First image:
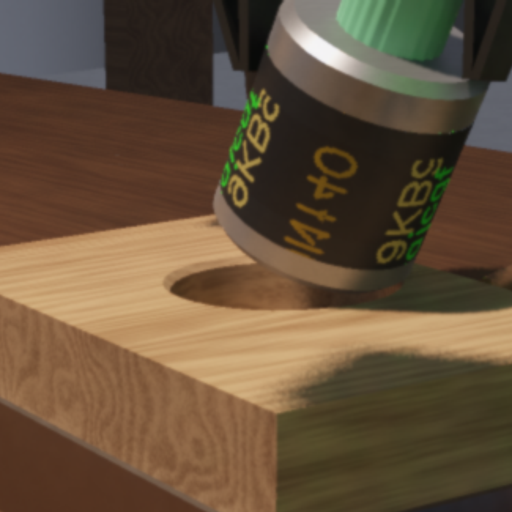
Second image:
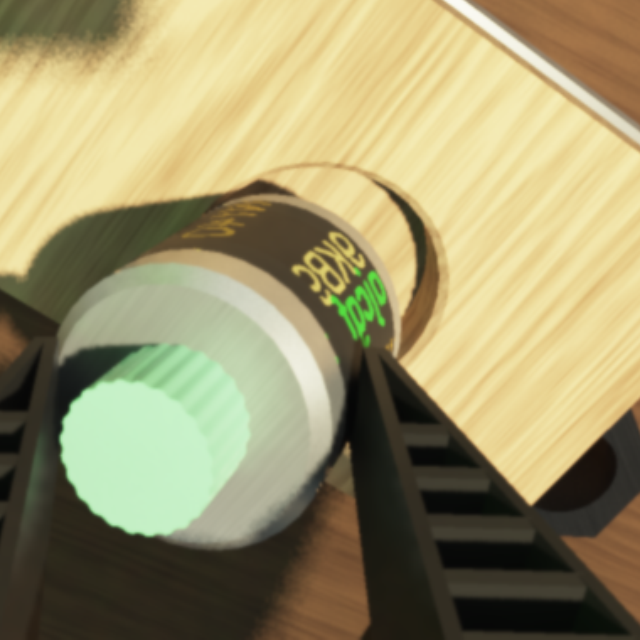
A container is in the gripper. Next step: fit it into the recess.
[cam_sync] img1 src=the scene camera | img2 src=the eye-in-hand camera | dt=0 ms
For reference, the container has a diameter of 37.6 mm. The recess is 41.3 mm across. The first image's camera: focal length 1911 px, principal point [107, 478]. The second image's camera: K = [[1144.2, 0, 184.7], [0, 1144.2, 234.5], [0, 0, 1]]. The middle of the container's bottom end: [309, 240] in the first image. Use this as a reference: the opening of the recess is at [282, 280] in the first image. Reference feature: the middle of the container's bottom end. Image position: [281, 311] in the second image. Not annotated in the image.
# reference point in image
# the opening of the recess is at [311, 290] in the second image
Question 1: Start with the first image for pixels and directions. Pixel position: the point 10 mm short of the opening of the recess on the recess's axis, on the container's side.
[282, 226]

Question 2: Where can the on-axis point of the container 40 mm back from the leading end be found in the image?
[387, 39]

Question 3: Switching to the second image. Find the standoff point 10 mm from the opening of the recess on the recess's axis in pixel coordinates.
[317, 321]

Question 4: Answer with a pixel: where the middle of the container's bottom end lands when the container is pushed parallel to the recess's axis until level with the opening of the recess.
[277, 287]

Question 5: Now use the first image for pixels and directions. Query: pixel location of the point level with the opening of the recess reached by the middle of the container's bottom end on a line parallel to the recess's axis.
[309, 283]

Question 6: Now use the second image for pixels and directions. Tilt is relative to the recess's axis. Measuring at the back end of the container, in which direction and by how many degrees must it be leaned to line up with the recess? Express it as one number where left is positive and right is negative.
-20°

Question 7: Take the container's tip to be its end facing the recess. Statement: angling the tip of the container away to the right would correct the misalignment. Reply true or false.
false

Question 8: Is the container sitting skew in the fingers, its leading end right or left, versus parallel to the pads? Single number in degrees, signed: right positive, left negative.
23

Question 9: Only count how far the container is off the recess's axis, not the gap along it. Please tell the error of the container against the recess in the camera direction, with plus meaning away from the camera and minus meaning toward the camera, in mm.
-1.7 mm

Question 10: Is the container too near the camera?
Yes

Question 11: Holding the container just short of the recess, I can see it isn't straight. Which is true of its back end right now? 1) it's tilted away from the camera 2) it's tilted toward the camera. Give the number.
2

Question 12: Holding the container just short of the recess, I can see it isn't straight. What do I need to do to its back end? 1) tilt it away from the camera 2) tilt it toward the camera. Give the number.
1

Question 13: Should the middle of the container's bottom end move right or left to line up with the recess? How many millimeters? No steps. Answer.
Right, 5.1 mm

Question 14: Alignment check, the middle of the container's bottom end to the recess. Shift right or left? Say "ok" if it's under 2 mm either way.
Right
